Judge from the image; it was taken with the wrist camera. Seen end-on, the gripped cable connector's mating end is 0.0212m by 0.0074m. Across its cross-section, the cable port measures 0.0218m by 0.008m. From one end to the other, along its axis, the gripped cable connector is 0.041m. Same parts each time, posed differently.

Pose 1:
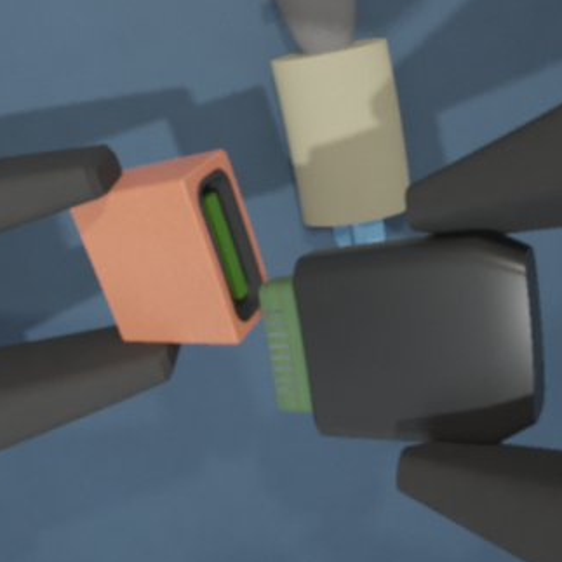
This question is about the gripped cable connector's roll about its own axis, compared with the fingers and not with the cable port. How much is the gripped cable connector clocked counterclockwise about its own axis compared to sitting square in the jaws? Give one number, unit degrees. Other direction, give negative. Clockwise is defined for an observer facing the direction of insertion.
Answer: 19
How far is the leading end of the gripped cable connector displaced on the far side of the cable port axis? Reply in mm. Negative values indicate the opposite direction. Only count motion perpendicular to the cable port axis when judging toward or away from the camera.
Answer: 8.1
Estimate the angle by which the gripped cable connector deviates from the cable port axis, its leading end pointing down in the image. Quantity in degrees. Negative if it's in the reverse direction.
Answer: 2
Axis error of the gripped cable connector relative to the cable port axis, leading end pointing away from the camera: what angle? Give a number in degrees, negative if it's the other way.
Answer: 3
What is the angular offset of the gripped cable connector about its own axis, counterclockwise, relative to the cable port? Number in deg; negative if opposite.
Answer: -14
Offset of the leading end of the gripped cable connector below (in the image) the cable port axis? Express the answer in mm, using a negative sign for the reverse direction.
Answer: 15.5
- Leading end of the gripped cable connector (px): (280, 344)

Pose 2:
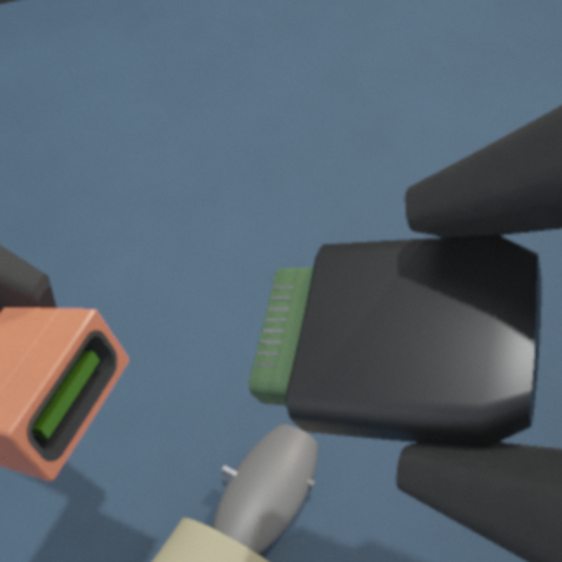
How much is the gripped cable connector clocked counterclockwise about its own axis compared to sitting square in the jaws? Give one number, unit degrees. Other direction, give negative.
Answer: -24
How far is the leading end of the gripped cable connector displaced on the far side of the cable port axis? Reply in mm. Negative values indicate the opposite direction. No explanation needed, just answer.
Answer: 14.1
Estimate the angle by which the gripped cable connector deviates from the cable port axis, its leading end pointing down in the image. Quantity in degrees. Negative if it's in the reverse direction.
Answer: 0
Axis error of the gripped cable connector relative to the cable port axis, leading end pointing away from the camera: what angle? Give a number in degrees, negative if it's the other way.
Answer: 0
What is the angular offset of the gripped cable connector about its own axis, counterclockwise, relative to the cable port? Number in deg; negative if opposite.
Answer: 18
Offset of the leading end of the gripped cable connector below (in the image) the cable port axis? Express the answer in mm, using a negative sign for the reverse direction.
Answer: -12.0
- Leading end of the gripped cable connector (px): (271, 335)

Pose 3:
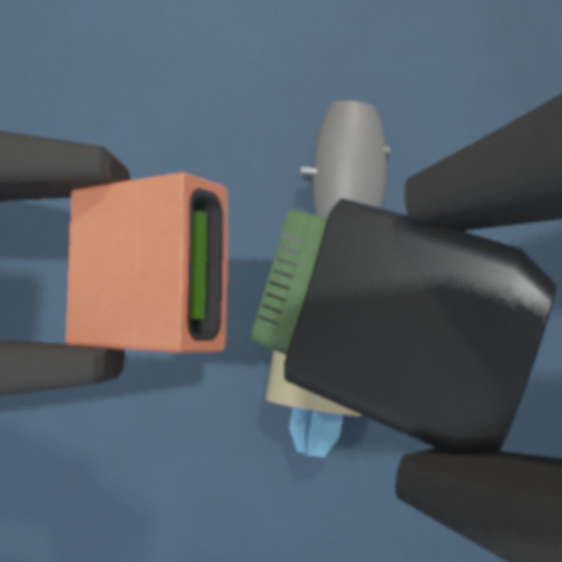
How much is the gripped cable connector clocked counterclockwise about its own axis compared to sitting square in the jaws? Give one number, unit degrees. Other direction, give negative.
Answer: 0
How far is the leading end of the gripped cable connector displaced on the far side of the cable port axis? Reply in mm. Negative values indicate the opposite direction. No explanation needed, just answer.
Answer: 5.1
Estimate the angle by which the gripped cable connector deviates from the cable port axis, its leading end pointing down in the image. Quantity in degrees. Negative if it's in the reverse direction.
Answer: -18
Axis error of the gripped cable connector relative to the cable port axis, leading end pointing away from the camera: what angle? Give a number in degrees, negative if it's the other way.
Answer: 1
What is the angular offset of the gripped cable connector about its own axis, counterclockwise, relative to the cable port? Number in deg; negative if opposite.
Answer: 0
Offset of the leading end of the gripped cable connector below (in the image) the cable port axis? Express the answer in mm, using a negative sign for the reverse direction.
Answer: 2.3
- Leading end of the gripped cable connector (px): (278, 276)
